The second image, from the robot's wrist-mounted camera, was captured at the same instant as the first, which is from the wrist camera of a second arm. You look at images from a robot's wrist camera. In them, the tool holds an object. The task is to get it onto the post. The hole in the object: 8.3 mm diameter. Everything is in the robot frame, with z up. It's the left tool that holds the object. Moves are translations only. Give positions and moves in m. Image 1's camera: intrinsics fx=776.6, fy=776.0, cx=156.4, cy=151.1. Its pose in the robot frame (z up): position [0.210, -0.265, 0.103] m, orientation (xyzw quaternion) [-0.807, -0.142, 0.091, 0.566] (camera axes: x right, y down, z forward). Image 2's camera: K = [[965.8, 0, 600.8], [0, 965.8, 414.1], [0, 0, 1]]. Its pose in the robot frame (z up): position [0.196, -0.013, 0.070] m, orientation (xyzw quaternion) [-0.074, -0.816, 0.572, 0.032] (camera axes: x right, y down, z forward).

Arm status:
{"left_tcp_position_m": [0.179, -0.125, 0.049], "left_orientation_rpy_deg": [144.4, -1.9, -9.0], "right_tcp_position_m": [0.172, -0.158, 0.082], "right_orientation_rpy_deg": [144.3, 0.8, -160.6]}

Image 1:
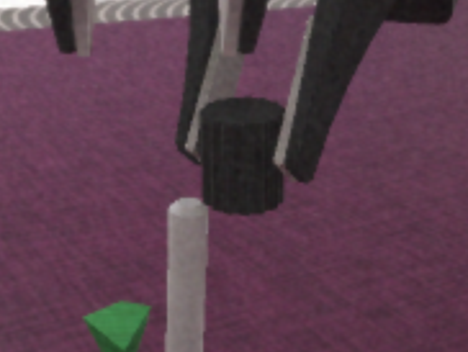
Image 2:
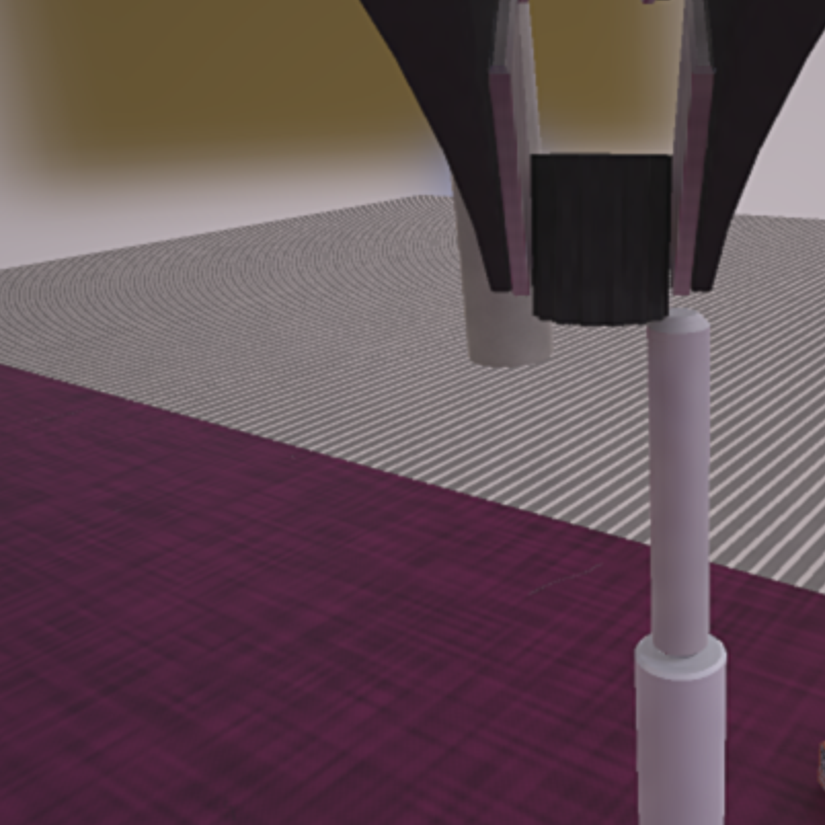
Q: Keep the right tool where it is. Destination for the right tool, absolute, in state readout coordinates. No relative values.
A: [0.172, -0.158, 0.082]
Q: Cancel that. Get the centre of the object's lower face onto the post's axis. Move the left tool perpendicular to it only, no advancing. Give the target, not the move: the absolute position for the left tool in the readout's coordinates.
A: [0.169, -0.128, 0.049]
